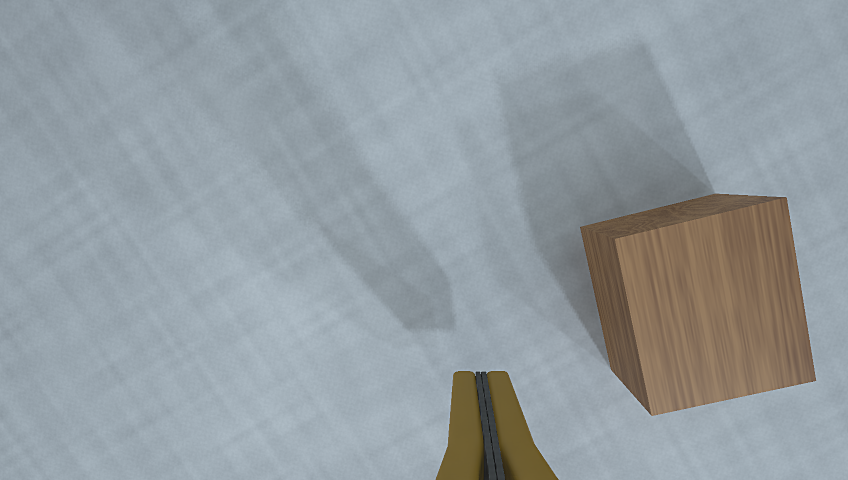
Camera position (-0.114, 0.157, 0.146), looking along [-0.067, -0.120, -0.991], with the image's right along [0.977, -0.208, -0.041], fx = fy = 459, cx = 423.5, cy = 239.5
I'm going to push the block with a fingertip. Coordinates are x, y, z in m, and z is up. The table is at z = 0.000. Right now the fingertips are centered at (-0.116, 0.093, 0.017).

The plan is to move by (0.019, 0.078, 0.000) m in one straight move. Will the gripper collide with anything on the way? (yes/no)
no
